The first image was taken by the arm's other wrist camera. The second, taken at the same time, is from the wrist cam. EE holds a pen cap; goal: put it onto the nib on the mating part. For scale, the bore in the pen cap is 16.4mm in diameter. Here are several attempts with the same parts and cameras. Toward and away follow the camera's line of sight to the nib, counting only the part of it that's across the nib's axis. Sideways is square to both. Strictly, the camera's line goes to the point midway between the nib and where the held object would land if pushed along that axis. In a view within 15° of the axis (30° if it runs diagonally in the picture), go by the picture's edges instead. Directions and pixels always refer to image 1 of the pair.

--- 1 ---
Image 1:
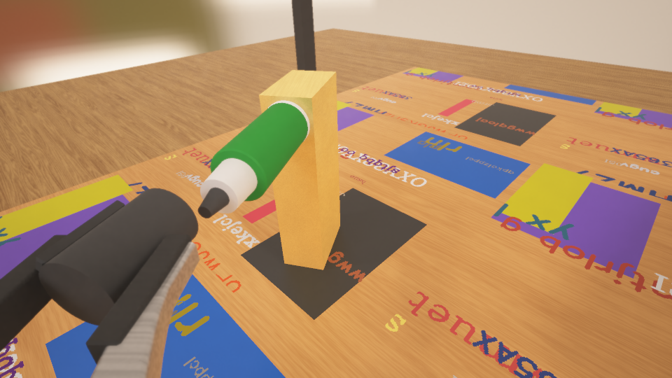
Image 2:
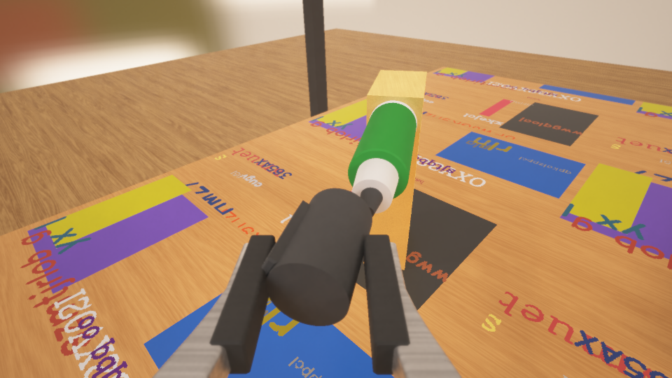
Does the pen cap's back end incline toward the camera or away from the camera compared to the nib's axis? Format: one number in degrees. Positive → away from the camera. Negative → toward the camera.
-1
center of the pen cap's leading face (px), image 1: (169, 215)
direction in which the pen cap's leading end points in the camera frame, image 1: [0.25, -0.51, 0.83]
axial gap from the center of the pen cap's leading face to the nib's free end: 7.0 mm

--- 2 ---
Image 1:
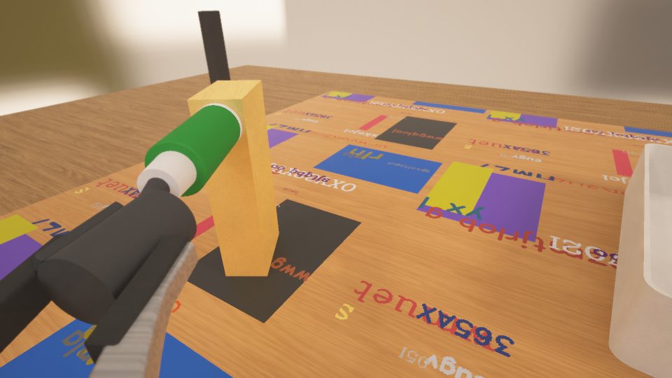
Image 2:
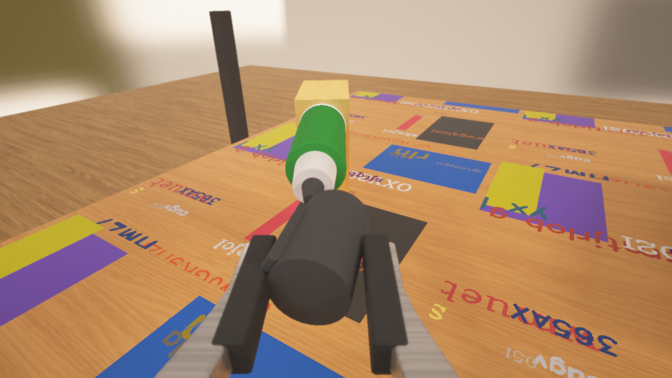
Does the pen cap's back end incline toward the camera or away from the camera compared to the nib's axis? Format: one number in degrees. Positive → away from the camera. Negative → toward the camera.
8
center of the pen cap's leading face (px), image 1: (167, 217)
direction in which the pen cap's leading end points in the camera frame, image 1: [0.21, -0.46, 0.86]
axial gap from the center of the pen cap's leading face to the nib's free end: 4.7 mm

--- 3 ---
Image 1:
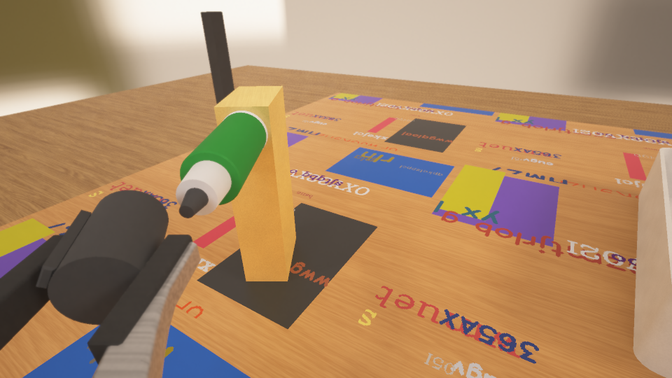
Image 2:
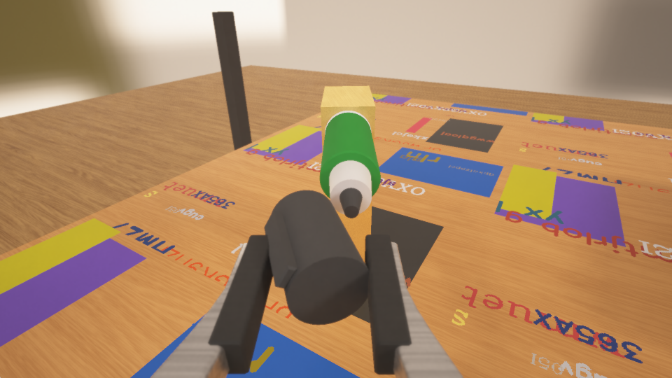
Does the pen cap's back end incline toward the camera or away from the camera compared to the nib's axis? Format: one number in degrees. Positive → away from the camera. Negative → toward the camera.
-12
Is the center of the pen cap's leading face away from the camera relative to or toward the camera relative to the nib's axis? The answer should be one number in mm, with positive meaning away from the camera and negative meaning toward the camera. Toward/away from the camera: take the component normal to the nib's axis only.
10.5
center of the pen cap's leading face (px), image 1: (132, 218)
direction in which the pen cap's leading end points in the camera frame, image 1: [-0.28, -0.45, 0.85]
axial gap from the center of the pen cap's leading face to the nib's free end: 4.0 mm

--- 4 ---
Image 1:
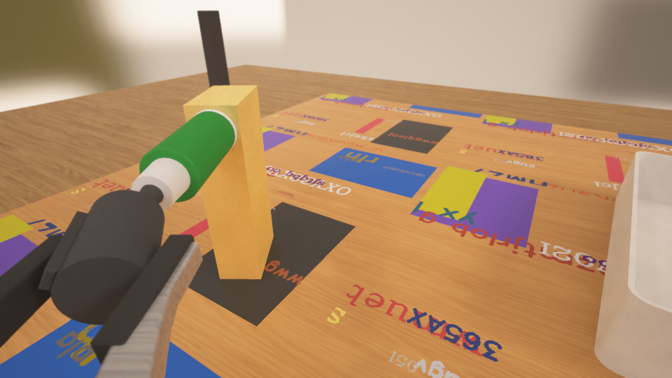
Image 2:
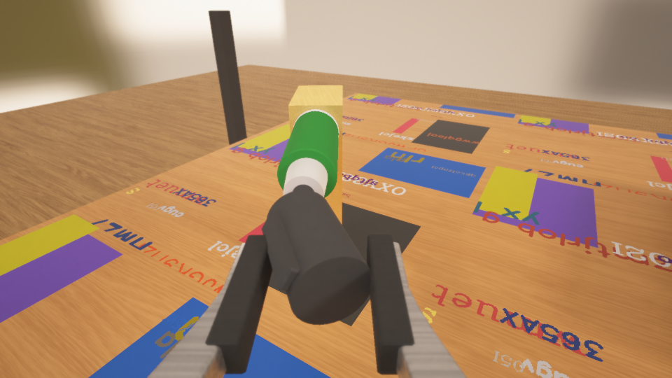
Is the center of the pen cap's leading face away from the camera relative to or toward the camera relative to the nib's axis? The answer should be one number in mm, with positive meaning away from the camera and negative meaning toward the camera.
-0.2
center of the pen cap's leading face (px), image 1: (128, 218)
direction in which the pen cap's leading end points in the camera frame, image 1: [-0.33, -0.45, 0.83]
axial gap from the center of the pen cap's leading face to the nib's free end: 6.3 mm

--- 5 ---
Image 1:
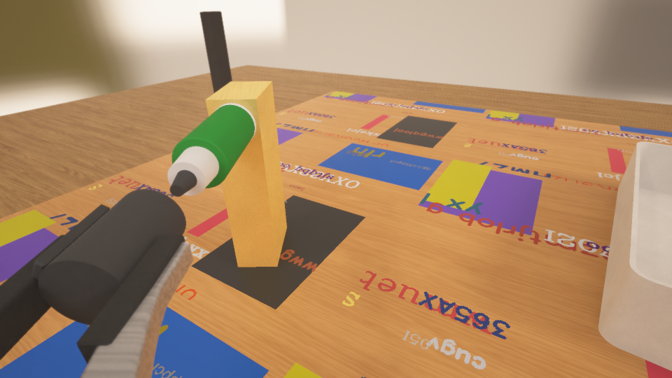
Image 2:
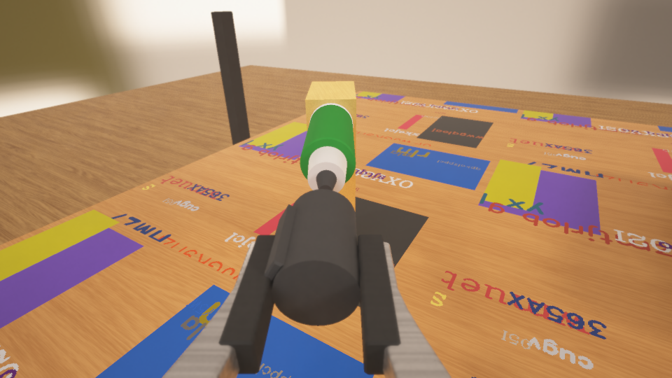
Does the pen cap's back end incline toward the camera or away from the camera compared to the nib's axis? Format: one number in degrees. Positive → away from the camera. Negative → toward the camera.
0
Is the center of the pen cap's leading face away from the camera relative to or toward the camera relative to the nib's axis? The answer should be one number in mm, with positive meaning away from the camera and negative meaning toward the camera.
0.0
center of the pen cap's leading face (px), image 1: (153, 217)
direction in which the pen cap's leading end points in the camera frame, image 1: [0.02, -0.47, 0.88]
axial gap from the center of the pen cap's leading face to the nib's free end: 17.0 mm

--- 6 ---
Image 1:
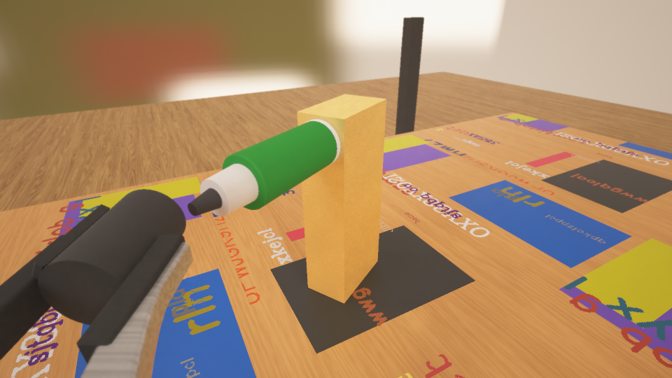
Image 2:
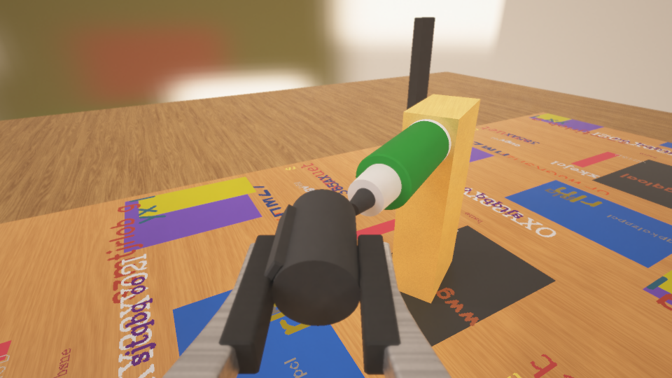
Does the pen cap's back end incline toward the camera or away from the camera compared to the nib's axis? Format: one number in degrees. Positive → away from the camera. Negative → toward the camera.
-26
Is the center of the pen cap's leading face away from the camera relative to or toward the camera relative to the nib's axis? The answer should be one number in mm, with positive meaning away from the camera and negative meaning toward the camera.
3.2
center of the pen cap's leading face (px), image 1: (153, 217)
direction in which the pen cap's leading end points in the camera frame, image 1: [0.02, -0.47, 0.88]
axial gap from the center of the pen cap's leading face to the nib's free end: 10.6 mm
